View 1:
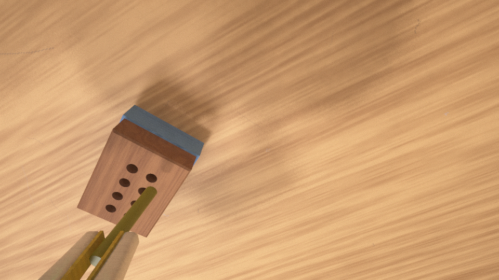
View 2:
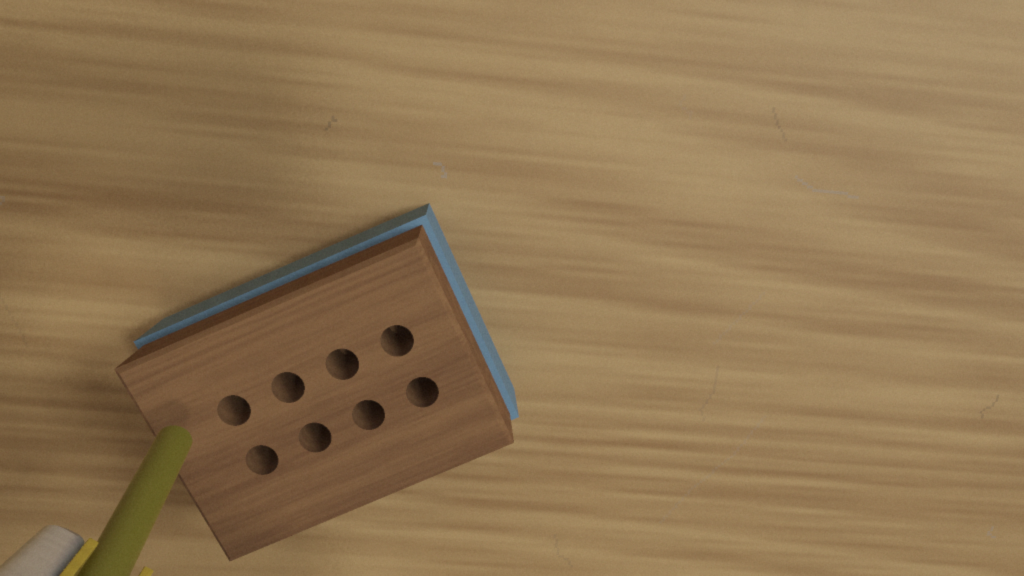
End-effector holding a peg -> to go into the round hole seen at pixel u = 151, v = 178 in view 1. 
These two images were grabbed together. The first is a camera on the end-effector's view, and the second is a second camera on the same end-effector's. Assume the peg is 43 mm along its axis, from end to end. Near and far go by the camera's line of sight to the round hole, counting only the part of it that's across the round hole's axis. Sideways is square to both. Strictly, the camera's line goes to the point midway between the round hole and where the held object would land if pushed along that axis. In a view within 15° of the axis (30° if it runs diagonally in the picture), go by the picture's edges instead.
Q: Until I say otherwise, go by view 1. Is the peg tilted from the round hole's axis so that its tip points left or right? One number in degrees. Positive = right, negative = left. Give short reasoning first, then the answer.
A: Tip at (151, 191)
30 mm back along its center line: (117, 235)
If it were straight, that would be at (126, 238)
The difference has a component of 9.5 px left
At about 2.61 px/mm, that's 9.5 / 2.61 = 3.6 mm
Its back end leans asin(3.6 / 30) = 7° that way, so its tip points right
Answer: 7
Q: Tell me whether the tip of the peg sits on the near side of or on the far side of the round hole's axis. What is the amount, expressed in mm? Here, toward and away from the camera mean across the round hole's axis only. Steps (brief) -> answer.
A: View 1: tip at (151, 191), round hole at (151, 178)
View 2: tip at (174, 440), round hole at (234, 410)
Let g be the gap along the axis, d the offset away from view 1's camera, and s the offset to the right in view 1
s ≈ 3.3 mm
In view 1 it looks 5.5 mm out along the axis: 0.65 g + 0.76 d - 0.01 s = 5.5
In view 2 it looks 9.2 mm out along the axis: 0.47 g - 0.77 d - 0.43 s = 9.2
Solving: g = 14.4 mm, d = -5.0 mm
Answer: 5.0 mm to the near side
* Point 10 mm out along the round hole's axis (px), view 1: (144, 189)
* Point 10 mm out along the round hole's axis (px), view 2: (218, 433)
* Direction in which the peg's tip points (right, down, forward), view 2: [-0.12, -0.34, 0.93]
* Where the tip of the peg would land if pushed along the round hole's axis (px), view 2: (201, 406)
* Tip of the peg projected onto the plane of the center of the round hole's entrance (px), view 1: (160, 174)
